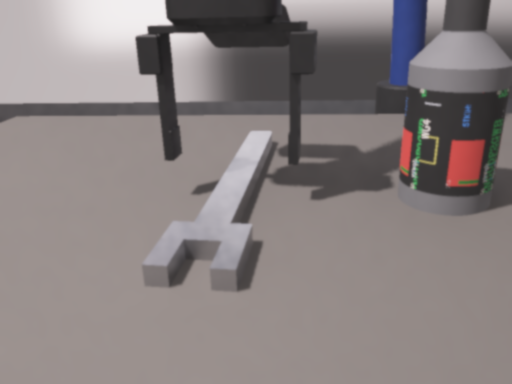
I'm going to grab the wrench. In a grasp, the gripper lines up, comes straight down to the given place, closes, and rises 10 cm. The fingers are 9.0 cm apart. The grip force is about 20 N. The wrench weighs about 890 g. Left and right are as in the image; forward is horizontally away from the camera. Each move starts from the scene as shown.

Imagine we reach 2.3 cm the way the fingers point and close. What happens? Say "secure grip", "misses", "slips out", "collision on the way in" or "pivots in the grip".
secure grip

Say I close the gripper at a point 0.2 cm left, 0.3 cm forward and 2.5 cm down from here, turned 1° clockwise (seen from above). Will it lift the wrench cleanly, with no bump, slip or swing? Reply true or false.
true

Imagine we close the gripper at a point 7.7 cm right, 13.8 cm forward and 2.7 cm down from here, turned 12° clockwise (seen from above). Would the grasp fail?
Yes.

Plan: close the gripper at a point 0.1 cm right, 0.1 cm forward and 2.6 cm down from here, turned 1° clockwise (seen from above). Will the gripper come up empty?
No

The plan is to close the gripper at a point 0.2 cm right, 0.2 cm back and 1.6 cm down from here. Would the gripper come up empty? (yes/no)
yes

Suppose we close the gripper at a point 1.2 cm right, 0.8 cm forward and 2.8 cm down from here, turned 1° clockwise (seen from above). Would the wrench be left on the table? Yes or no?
No

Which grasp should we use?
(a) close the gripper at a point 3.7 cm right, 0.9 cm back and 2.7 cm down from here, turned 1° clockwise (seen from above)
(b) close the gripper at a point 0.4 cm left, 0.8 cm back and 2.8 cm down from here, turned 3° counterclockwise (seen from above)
(b)

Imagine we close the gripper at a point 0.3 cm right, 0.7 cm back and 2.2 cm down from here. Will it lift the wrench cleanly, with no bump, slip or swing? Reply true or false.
true
